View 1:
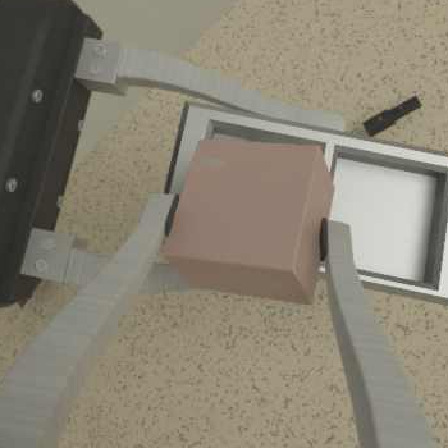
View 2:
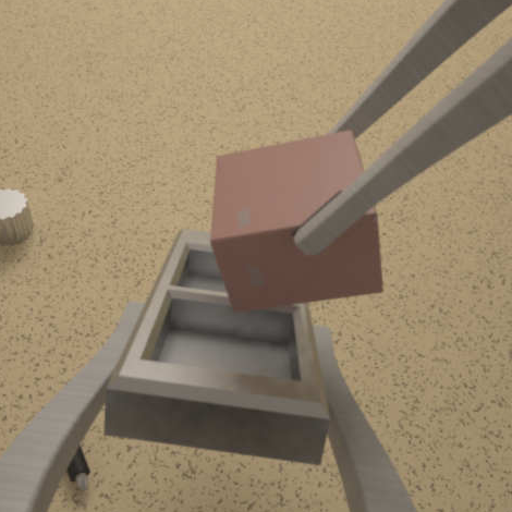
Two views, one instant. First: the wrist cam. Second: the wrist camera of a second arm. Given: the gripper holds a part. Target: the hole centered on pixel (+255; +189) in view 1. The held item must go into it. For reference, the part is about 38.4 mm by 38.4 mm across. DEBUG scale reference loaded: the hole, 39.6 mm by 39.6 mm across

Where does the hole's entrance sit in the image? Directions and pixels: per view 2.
(229, 329)
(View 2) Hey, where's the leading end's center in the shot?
(301, 254)
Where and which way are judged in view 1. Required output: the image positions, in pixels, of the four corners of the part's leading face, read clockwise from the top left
(224, 181), (333, 189), (311, 304), (193, 286)
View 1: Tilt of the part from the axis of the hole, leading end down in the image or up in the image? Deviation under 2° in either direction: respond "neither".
down
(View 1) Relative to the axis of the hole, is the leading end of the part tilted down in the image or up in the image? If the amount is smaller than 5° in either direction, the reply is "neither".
down
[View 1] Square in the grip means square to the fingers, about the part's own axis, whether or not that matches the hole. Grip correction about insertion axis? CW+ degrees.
-6°
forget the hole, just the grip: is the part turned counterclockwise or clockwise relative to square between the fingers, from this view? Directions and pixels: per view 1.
clockwise
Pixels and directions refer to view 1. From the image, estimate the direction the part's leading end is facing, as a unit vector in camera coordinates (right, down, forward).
[0.29, 0.57, 0.77]
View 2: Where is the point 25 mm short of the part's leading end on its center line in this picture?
(286, 182)
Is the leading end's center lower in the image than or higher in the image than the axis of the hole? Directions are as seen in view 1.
lower
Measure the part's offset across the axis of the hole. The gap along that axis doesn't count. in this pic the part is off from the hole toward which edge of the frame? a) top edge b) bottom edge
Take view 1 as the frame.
b
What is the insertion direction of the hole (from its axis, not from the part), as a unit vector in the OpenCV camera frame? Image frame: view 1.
[0.00, 0.23, 0.97]
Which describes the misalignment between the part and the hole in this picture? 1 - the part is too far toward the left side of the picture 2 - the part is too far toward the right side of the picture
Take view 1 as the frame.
2
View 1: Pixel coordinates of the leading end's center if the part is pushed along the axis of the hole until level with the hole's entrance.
(262, 241)
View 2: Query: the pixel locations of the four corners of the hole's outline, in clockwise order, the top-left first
(172, 292), (294, 307), (302, 377), (149, 356)
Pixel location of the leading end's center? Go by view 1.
(264, 237)
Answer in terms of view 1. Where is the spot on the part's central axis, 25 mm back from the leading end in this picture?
(241, 199)
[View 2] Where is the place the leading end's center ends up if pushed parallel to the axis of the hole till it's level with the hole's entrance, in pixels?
(288, 327)
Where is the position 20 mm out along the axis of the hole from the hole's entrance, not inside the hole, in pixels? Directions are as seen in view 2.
(237, 265)
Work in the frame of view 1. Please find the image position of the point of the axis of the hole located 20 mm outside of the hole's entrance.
(257, 181)
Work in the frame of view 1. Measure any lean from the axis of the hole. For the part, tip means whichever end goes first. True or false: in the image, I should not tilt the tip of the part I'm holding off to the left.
False
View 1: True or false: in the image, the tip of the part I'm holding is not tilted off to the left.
True
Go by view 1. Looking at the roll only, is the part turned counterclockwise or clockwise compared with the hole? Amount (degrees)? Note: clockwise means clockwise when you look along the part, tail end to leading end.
0°
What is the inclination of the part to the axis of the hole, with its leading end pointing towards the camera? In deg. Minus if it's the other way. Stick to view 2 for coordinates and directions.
-23
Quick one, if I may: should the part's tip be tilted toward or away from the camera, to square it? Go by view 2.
Toward
